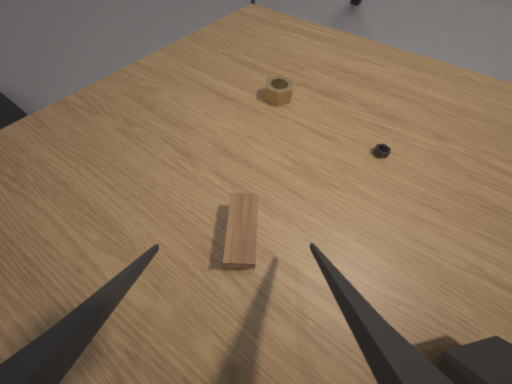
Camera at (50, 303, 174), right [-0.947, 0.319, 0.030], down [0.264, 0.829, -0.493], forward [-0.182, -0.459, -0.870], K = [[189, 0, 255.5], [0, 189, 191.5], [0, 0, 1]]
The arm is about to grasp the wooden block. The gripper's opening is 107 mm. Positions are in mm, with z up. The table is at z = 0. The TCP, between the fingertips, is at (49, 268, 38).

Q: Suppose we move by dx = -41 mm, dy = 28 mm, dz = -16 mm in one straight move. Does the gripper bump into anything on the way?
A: No.

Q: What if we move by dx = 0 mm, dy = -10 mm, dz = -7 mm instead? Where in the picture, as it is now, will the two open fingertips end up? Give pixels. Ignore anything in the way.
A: (161, 236) and (301, 235)

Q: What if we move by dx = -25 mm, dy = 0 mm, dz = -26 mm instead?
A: (202, 244) and (327, 243)

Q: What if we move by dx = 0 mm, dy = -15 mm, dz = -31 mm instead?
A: (172, 238) and (292, 237)

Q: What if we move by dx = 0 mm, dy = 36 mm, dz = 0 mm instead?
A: (163, 302) and (335, 299)
